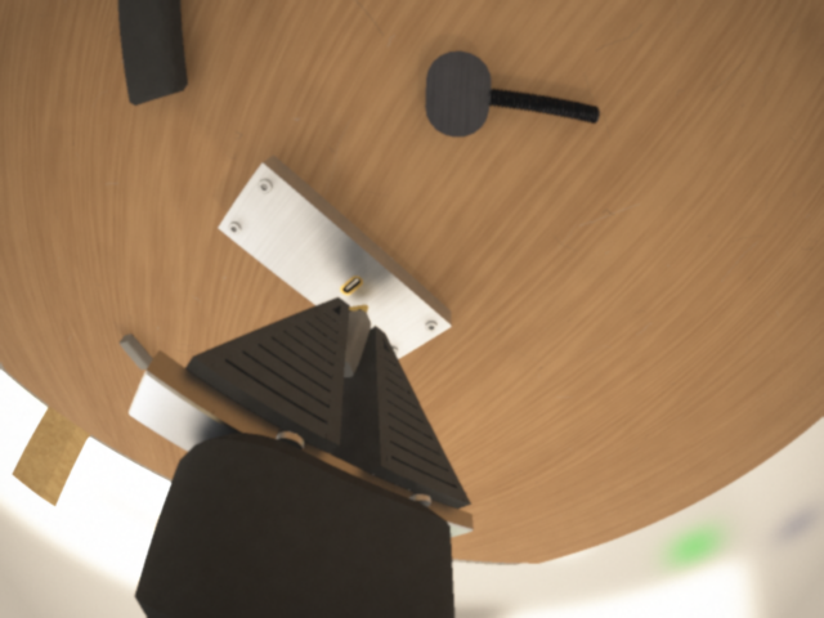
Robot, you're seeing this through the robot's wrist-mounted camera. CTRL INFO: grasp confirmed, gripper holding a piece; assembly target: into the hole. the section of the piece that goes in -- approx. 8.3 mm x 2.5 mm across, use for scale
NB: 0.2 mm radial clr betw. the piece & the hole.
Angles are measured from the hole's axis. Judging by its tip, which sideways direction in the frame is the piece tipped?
Right
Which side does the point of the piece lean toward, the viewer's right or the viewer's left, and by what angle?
The viewer's right, 4°
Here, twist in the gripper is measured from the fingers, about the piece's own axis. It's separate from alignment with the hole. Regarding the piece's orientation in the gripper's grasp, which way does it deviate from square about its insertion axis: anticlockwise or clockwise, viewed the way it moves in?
Clockwise
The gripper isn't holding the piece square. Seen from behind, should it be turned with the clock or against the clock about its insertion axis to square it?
It should be turned against the clock.
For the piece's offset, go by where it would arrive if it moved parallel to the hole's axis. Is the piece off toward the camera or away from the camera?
away from the camera
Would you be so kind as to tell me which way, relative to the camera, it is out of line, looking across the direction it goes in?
Away from the camera
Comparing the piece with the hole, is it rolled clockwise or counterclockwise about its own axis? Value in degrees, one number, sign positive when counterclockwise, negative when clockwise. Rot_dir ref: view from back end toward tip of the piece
-28
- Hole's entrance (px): (351, 285)
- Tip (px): (358, 307)
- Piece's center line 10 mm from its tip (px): (351, 325)
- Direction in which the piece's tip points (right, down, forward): [0.13, -0.61, 0.79]
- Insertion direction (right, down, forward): [0.06, -0.64, 0.76]
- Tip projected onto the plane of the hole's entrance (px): (359, 302)
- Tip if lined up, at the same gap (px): (349, 290)
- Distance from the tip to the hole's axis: 0.82 cm
